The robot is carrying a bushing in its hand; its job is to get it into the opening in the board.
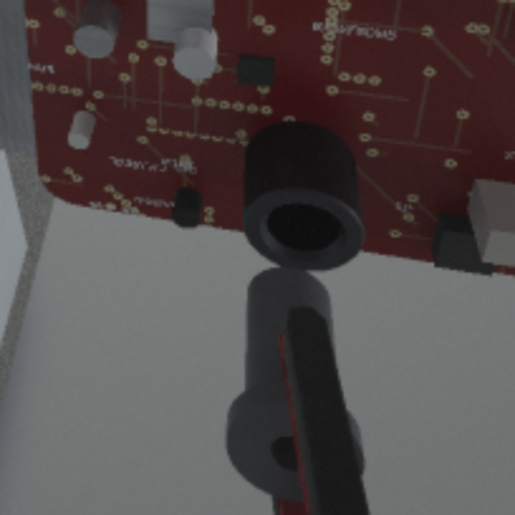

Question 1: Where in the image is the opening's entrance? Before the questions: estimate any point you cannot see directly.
(302, 233)

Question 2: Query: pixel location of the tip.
(288, 299)

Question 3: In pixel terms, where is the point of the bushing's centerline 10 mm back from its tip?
(291, 384)

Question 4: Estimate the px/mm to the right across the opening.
6.8

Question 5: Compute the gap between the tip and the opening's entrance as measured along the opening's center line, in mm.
15

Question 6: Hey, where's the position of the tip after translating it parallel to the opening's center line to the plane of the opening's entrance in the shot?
(285, 191)

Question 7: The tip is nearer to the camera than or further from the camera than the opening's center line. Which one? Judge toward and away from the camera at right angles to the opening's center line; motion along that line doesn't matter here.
Nearer

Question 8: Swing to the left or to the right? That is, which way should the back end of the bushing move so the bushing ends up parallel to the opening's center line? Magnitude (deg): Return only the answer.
1 degree left

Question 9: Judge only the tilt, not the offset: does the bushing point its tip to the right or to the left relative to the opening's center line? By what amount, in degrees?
1 degree left

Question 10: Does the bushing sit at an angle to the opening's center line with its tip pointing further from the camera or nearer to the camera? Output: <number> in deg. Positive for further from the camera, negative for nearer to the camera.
7

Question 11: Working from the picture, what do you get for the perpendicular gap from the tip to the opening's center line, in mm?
9

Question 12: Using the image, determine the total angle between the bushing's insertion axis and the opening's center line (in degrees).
7
